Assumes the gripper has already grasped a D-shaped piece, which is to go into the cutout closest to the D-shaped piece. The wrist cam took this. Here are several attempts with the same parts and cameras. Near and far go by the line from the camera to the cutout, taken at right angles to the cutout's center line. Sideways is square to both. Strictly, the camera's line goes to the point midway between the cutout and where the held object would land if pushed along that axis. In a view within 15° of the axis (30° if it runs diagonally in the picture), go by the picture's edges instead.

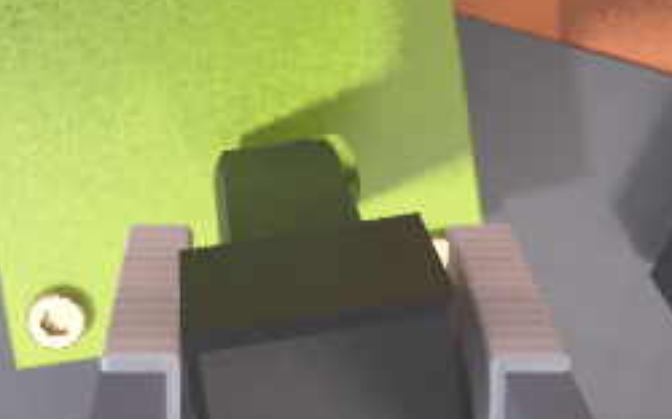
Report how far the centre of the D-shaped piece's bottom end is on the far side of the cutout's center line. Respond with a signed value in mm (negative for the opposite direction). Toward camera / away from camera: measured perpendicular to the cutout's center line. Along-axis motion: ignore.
-1.6
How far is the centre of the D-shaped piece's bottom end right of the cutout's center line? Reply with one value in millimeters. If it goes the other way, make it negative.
-0.9
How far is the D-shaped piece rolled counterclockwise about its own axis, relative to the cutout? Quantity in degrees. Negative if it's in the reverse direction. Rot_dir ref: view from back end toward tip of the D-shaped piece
-0.2
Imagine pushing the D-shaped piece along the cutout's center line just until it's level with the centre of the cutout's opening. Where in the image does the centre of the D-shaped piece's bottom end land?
x=277, y=171

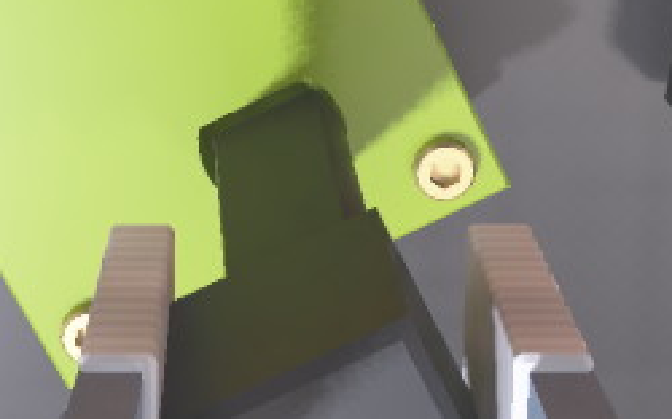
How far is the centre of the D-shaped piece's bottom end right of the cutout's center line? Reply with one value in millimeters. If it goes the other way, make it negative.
+0.7
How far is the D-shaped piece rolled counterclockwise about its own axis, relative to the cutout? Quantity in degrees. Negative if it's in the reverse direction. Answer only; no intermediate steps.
0.0
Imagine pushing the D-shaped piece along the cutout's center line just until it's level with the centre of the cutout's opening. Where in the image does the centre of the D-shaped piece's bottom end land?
x=279, y=141

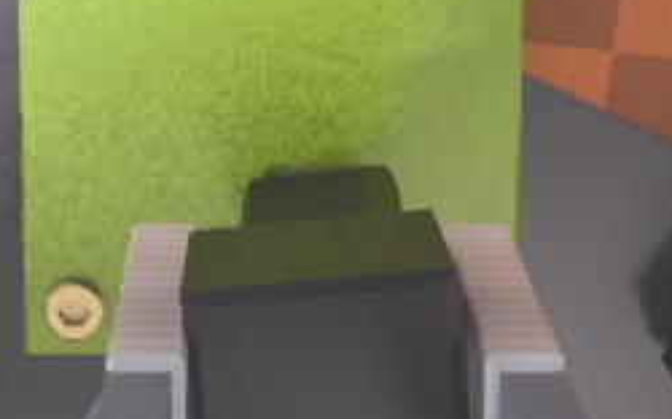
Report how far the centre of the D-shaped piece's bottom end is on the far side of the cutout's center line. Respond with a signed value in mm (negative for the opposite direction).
-0.5
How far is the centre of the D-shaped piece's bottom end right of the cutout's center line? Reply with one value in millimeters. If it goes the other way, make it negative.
-2.2
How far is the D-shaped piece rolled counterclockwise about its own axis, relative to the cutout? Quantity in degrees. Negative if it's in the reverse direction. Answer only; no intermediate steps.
+5.4
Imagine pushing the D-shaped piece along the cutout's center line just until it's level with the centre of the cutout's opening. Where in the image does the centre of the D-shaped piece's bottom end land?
x=306, y=207

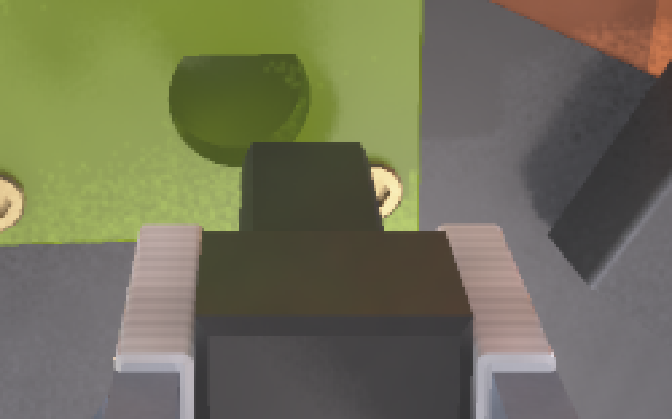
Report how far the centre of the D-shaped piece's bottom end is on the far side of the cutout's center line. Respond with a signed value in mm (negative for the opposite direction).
+7.8
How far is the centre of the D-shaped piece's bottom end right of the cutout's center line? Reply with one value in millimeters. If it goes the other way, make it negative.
+3.4
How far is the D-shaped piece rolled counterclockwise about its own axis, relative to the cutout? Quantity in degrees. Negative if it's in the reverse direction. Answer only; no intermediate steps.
0.0
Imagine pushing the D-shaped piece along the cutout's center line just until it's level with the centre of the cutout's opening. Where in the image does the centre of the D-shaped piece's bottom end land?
x=294, y=150

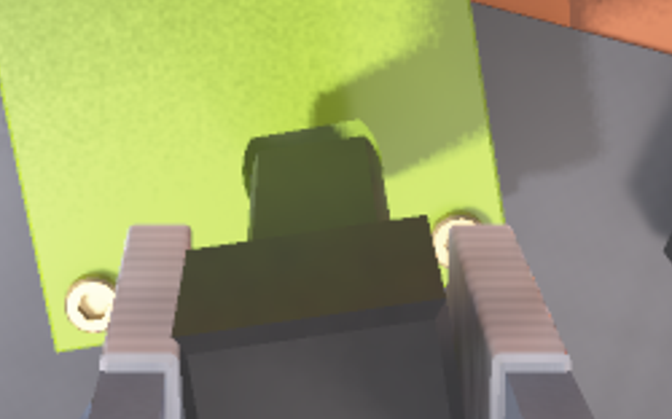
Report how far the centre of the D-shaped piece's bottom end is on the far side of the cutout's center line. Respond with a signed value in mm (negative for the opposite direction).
-2.4
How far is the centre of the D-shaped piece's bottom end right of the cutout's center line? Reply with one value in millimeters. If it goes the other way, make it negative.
+0.4
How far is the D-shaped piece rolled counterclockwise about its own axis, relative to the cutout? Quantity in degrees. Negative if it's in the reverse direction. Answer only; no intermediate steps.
-1.0
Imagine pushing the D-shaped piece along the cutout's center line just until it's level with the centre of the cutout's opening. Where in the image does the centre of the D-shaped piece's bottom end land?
x=313, y=148

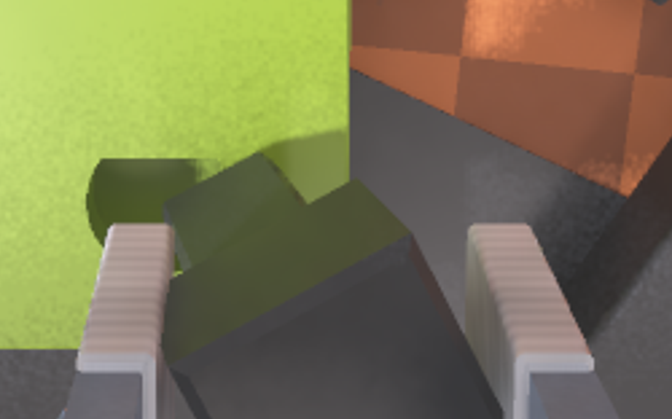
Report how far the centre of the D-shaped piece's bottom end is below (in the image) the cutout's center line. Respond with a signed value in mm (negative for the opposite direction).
-0.1
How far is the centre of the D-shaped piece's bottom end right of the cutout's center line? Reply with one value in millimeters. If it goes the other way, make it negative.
+7.2
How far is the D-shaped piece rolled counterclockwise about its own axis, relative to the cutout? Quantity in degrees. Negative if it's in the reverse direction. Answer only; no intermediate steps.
+27.1
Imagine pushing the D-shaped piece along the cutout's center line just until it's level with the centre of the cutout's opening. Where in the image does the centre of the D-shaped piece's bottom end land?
x=227, y=201

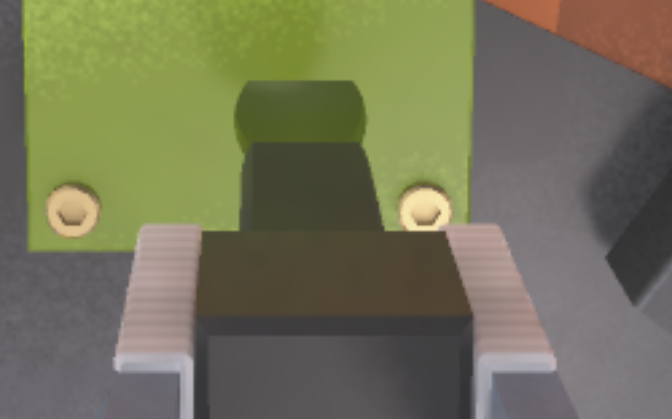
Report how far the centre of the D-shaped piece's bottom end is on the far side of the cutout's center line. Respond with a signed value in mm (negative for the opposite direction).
0.0
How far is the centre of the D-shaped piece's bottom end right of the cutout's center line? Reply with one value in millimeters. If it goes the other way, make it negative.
0.0
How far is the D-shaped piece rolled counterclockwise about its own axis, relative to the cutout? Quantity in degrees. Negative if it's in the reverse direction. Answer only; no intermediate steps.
0.0
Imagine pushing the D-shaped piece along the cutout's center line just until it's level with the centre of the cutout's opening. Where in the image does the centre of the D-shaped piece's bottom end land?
x=300, y=120

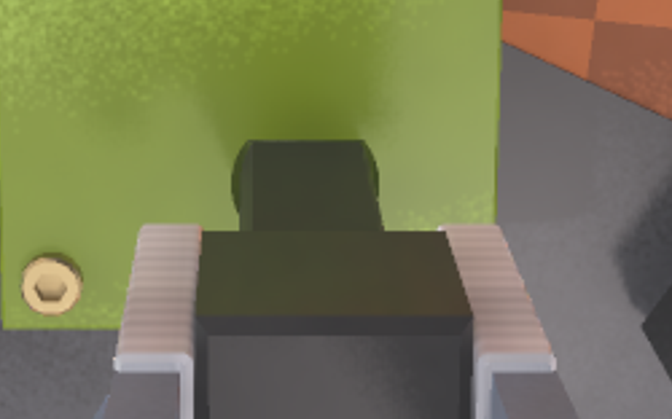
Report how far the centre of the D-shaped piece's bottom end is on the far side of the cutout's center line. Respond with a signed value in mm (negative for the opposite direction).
-0.8
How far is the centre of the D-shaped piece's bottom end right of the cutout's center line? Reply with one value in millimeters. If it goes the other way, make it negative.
+0.1
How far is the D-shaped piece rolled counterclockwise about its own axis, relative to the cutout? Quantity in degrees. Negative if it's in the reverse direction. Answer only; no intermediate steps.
0.0
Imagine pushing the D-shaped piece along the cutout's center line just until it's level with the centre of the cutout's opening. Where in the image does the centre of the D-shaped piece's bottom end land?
x=305, y=177
